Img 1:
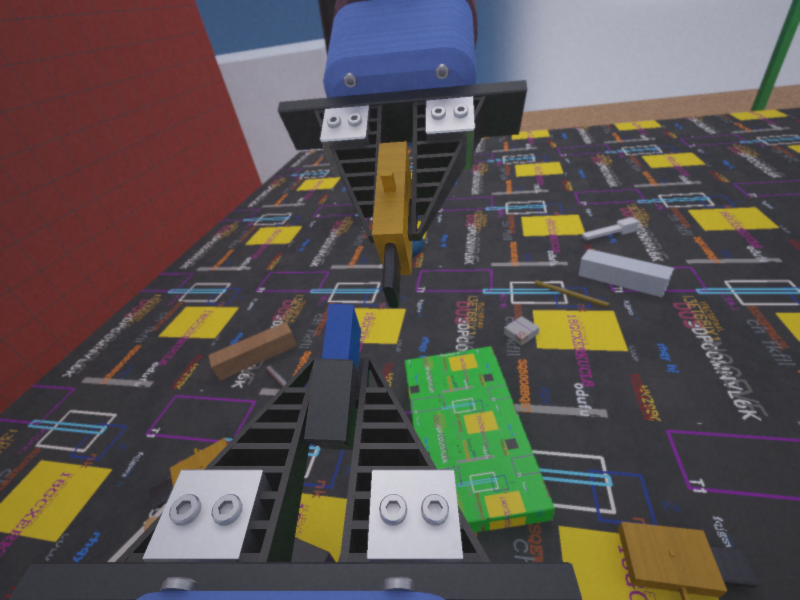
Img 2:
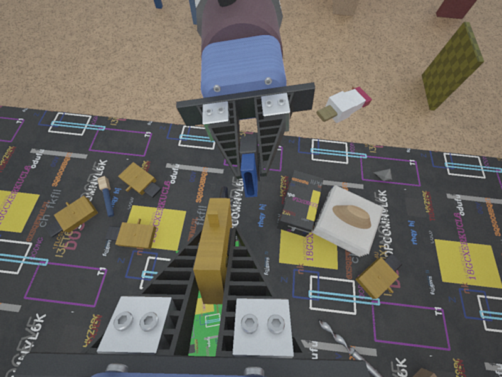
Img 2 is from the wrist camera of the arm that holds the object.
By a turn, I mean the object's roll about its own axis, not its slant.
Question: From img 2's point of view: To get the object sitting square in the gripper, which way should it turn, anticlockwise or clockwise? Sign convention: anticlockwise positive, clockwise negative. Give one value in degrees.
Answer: 0
